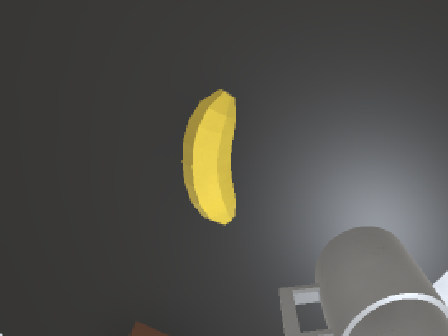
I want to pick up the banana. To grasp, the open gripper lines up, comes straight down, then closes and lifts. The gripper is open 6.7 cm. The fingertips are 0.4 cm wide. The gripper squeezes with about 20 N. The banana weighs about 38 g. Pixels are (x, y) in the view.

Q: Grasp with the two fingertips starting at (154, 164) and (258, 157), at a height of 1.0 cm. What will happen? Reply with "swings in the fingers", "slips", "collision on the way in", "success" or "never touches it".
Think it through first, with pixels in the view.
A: Way in: clear.
The fingers overlap it by 1.7 cm from their tips.
Width at the pads: 3.0 cm
Once gripped, the pads press on it head-on.
Weight: about 38 g
Center of mass: (210, 161), 0.3 cm horizontally from the middle of where it's gripped
The pads can hold that.
Answer: success
